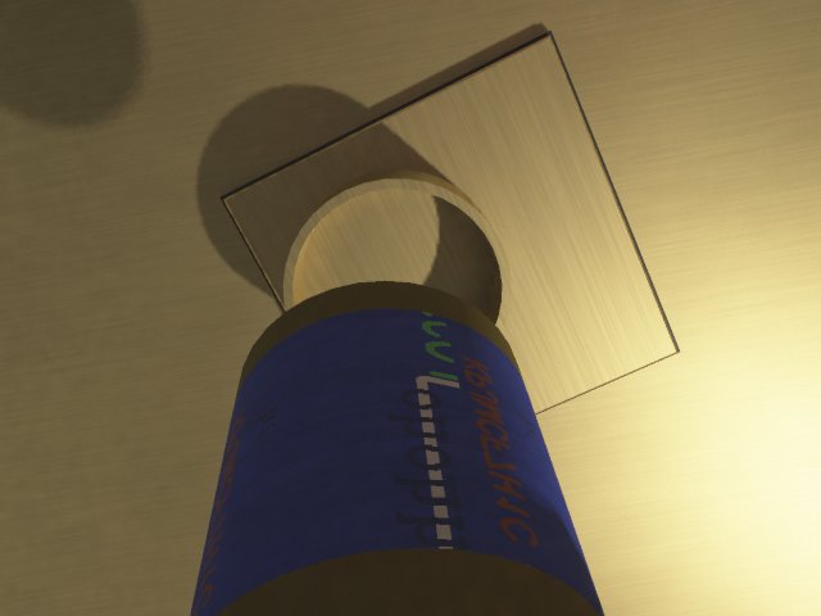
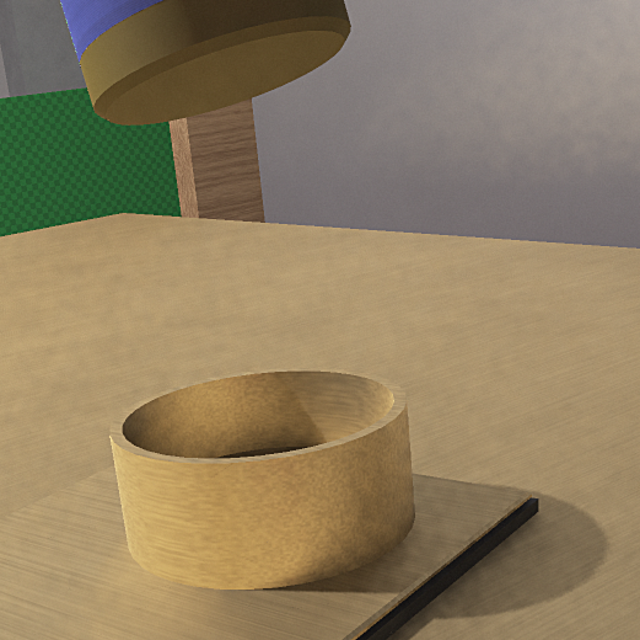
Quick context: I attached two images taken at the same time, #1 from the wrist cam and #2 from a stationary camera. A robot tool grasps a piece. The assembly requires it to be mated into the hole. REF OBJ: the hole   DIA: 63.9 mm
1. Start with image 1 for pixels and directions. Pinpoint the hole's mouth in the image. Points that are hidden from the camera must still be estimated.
[397, 293]

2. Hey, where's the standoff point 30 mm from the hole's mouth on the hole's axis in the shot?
[395, 323]

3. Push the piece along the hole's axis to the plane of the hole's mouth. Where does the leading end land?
[389, 300]

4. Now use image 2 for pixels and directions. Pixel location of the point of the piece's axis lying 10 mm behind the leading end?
[211, 35]

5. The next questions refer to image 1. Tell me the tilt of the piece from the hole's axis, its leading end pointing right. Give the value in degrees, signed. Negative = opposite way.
-5.3

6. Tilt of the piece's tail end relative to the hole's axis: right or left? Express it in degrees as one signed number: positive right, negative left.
5.3

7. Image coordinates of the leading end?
[380, 396]

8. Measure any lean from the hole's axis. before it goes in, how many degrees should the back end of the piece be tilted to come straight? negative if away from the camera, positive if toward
+15.1°

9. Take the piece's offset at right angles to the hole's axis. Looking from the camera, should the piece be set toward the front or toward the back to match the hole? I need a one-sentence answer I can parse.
It should be set toward the front.

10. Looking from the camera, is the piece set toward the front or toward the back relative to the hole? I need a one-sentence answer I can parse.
It is set toward the back.

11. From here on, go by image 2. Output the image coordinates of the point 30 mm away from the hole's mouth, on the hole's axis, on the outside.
[241, 283]

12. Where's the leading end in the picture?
[224, 81]

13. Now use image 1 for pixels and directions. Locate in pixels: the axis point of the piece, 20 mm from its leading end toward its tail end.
[385, 466]

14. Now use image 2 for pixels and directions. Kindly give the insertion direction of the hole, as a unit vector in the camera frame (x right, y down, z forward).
[0.12, 0.94, 0.32]

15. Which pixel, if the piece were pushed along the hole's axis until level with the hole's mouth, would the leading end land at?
[262, 405]

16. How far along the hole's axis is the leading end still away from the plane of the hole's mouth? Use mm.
73.2 mm

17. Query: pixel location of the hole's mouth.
[256, 409]
